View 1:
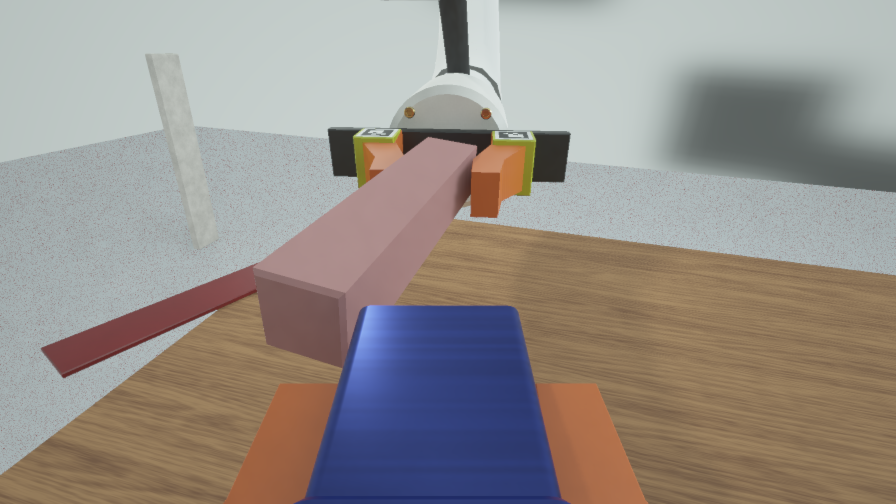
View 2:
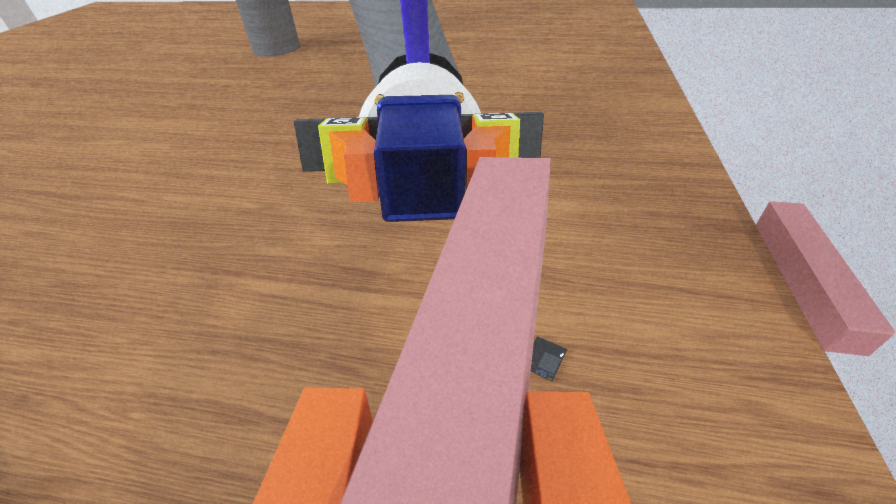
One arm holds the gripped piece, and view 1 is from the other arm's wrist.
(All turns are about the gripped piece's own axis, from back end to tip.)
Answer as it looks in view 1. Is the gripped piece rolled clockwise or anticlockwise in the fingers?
clockwise

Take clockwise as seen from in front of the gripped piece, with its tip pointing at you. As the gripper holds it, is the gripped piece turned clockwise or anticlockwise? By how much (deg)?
5° clockwise

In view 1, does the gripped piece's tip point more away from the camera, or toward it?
toward

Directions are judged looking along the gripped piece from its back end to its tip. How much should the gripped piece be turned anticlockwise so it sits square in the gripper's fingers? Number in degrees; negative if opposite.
-5

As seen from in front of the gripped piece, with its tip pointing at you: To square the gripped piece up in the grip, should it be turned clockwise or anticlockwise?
anticlockwise
